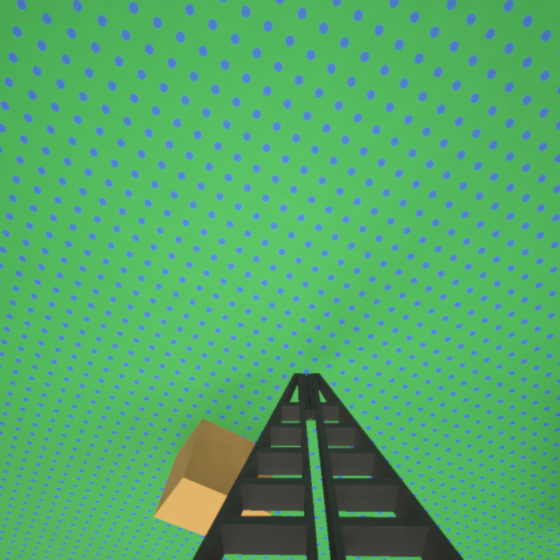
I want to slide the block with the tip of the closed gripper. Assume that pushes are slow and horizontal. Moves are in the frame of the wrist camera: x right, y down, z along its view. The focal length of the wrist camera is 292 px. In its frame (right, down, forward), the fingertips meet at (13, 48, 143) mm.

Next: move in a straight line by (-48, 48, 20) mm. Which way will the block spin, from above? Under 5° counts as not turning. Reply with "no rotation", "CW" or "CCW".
CCW
